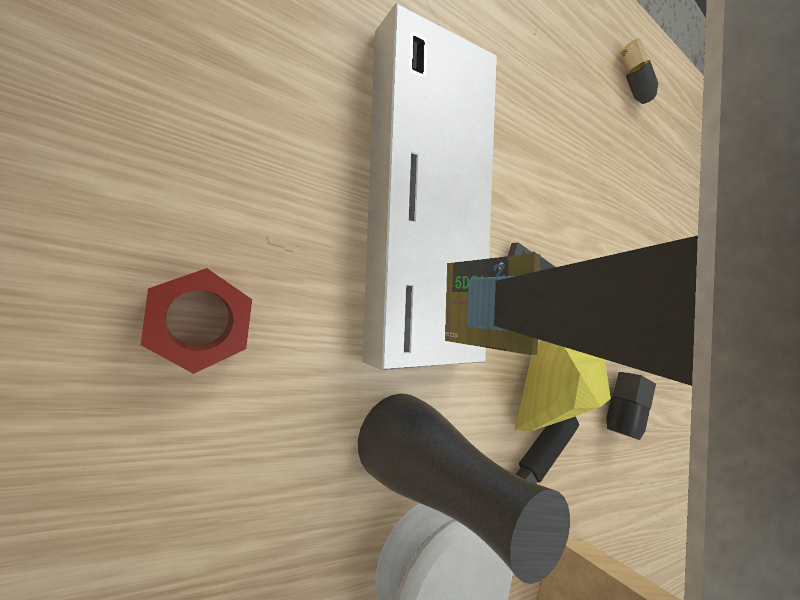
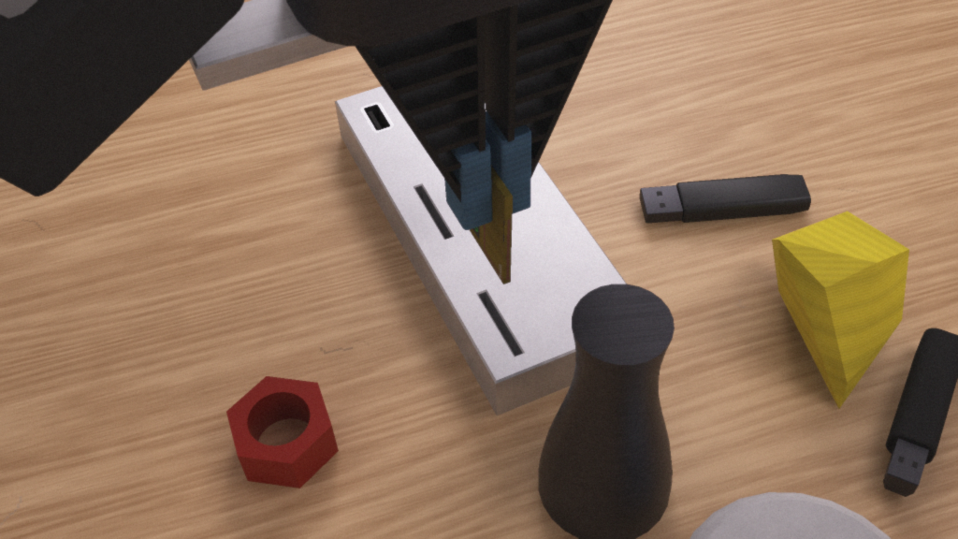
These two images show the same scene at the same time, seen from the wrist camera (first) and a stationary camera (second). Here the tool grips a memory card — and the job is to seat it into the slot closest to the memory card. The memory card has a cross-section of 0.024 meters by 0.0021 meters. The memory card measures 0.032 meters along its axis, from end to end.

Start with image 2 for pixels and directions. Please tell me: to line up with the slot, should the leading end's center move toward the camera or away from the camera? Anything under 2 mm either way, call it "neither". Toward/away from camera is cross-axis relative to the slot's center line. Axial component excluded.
toward
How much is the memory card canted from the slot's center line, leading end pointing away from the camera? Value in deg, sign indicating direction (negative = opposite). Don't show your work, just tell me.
-1.3
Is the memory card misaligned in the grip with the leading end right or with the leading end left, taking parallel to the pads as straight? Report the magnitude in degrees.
2.0° left
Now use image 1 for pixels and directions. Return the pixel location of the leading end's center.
(448, 302)
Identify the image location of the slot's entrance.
(408, 319)
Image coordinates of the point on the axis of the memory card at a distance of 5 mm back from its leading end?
(459, 302)
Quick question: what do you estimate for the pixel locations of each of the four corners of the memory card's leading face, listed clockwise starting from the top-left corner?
(446, 263), (451, 263), (449, 340), (444, 340)
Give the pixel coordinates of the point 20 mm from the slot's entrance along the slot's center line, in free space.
(442, 323)
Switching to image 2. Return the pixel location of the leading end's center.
(487, 253)
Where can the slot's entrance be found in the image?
(500, 322)
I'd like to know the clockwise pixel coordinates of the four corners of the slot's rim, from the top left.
(478, 293), (485, 290), (522, 352), (515, 355)
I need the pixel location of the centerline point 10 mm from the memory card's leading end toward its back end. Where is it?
(487, 227)
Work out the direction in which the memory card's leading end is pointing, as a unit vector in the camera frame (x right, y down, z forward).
[0.00, 0.66, 0.76]
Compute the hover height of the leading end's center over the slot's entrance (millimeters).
22.7
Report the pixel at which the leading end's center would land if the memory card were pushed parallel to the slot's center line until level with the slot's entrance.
(489, 305)
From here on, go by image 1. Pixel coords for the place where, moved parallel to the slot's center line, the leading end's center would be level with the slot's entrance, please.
(409, 300)
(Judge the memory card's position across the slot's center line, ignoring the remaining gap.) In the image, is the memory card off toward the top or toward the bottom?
Top
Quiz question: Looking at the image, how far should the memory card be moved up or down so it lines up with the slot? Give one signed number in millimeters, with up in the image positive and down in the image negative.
-6.8 mm
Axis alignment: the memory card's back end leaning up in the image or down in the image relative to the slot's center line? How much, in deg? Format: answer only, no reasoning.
0.6° up
